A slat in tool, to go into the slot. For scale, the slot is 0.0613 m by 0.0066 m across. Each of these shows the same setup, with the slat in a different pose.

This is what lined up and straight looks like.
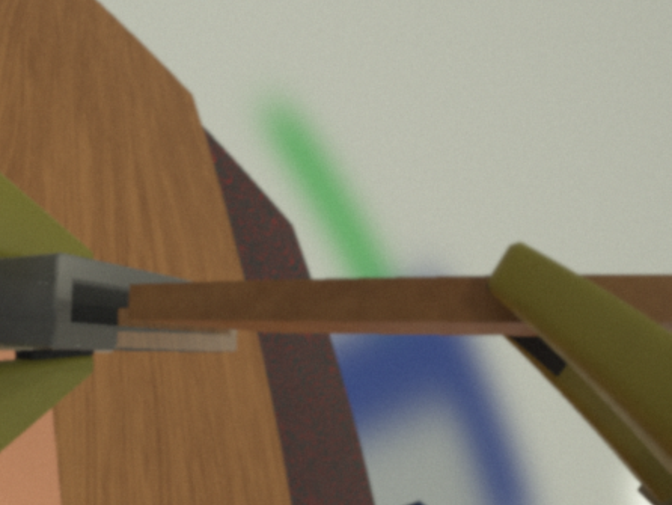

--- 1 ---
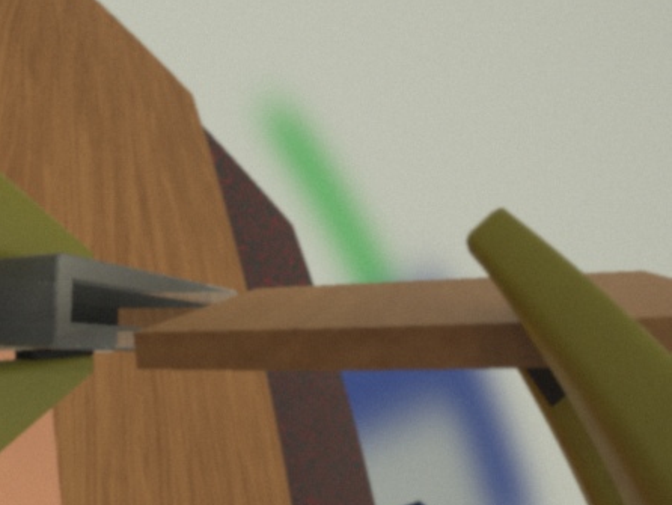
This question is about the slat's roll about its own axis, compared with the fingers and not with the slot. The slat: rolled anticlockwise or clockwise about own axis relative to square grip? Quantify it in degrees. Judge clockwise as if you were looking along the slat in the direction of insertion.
anticlockwise, 20°
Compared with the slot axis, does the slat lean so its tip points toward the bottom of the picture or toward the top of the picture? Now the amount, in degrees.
down, 2°
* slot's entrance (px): (169, 313)
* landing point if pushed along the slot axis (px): (160, 319)

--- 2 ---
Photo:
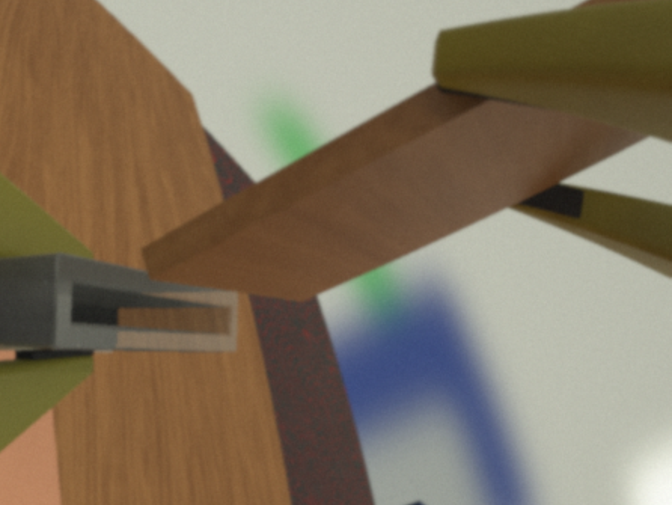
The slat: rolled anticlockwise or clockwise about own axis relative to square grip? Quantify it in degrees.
0°
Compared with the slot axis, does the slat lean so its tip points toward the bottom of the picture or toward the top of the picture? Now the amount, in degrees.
down, 21°
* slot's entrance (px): (169, 313)
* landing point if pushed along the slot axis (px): (179, 282)

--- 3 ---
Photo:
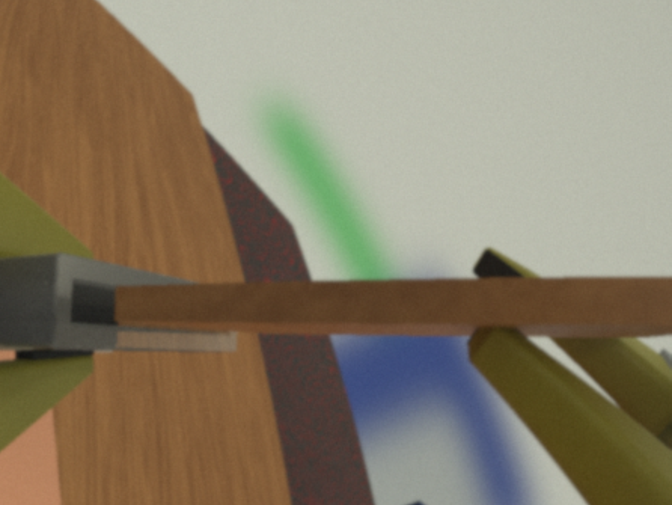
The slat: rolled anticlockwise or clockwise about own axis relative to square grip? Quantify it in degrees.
clockwise, 19°
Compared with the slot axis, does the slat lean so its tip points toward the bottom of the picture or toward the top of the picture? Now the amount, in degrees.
0°
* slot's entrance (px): (169, 313)
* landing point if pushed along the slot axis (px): (168, 314)
